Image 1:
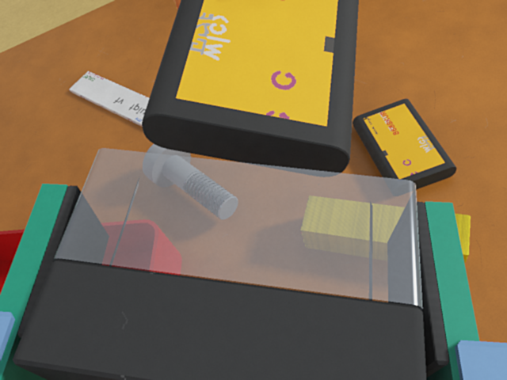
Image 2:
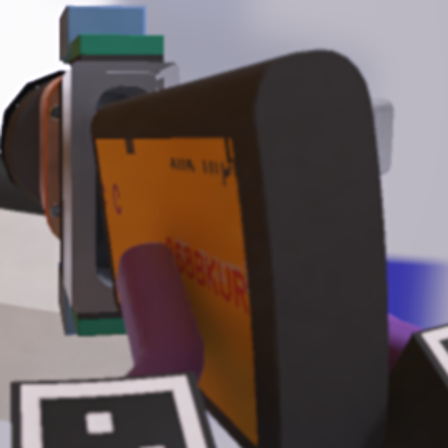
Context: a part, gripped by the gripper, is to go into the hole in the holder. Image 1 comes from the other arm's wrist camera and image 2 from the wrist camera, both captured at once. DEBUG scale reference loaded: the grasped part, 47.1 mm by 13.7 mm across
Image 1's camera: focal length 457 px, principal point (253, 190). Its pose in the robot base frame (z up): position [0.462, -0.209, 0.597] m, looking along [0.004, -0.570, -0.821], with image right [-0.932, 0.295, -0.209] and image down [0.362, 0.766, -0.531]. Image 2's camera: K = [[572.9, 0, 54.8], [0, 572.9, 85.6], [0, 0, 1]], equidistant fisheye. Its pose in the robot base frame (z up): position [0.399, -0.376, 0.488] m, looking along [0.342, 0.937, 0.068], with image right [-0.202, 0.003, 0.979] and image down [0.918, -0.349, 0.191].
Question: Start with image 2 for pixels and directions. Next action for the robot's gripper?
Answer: Swing the part's rear end 4° left, pivoting on its tip. Turn it 8° clockwise, as seen from its rear end. Move the part 1.1 mm right and 3.8 mm toward the top of the picture. Then slide it straight in.
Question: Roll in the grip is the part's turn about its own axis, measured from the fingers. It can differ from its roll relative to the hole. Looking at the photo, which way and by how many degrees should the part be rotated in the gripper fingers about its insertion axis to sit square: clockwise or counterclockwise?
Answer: clockwise, 8°
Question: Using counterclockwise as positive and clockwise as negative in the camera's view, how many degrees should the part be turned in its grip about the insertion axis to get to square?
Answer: -8°
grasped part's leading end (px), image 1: (245, 148)
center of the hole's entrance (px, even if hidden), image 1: (252, 200)
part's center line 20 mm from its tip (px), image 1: (257, 80)
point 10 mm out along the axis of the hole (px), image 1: (259, 161)
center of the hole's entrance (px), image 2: (126, 188)
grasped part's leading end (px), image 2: (134, 213)
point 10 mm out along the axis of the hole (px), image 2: (135, 192)
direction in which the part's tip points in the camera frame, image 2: [-0.14, 0.09, 0.99]
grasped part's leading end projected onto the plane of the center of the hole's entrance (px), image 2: (122, 205)
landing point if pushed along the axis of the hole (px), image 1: (234, 201)
